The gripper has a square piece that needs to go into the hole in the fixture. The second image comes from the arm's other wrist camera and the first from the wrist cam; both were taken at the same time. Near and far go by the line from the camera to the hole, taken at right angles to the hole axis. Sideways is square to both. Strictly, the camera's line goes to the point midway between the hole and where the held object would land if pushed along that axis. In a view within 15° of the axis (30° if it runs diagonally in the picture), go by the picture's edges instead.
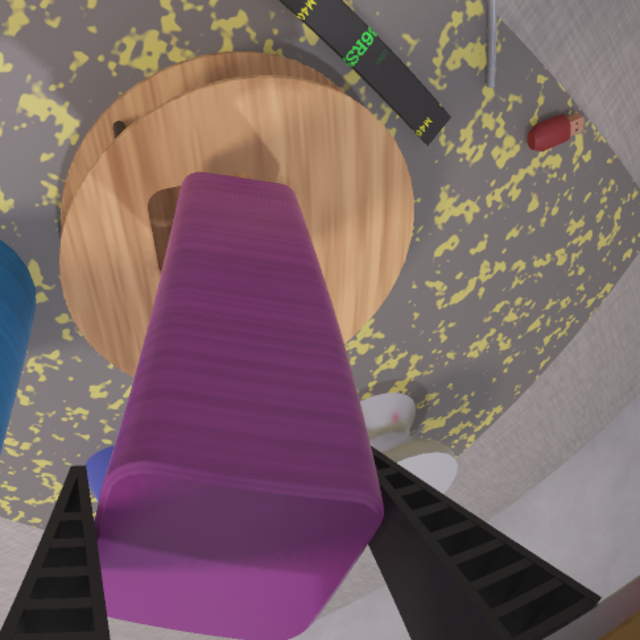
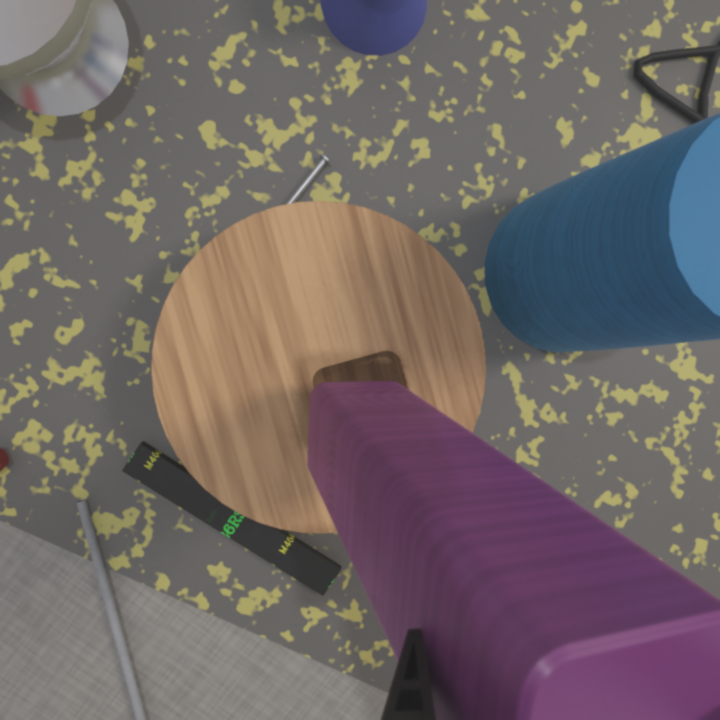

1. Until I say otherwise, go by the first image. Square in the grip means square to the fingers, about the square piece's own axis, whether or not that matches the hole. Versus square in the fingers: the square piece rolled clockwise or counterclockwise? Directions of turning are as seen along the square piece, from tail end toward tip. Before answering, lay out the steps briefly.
Across its tip, its midline runs from (178, 224) to (284, 240)
Square in the fingers, that would run from (178, 228) to (285, 236)
So it's rolled about 5° clockwise
Answer: Clockwise

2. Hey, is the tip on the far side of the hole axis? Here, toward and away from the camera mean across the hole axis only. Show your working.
Tip at (232, 232), hole at (206, 229)
Gap along the axis ≈ 15.4 mm
Pushed straight in, it lands at (222, 210)
Its miss has a component of 10.7 px to the near side
Scale that way ≈ 2.27 px/mm
Offset = 10.7 / 2.27 = 4.7 mm
Answer: No

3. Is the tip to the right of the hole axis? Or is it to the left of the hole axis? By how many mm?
Right, 8.0 mm

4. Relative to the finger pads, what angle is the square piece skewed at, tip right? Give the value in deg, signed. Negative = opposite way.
18

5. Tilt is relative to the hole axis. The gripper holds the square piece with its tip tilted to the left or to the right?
The tip is tilted to the right.

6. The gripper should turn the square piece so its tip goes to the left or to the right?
So the tip goes to the left.

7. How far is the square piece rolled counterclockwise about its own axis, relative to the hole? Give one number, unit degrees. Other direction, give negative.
-17

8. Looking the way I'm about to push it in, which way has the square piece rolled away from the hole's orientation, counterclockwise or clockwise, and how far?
Clockwise, 17°.

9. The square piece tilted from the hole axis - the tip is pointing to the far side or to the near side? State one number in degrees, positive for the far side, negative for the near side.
14

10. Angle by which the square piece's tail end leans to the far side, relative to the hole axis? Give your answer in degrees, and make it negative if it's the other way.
-14
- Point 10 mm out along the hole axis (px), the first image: (212, 243)
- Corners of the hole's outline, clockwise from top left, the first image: (144, 193), (254, 169), (262, 261), (161, 283)
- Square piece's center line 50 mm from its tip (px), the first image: (233, 301)
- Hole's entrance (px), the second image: (365, 403)
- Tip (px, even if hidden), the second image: (355, 427)
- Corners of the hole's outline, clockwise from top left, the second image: (308, 371), (397, 347), (420, 434), (333, 458)
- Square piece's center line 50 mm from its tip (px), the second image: (401, 481)
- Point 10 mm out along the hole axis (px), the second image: (366, 406)
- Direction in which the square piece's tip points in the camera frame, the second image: [-0.29, -0.20, 0.93]
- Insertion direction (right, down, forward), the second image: [-0.05, -0.06, 1.00]
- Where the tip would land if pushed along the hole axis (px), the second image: (354, 420)

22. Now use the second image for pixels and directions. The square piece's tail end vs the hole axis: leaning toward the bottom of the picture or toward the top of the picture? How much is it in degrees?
Down, 8°

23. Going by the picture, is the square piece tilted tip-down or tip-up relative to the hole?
tip-up
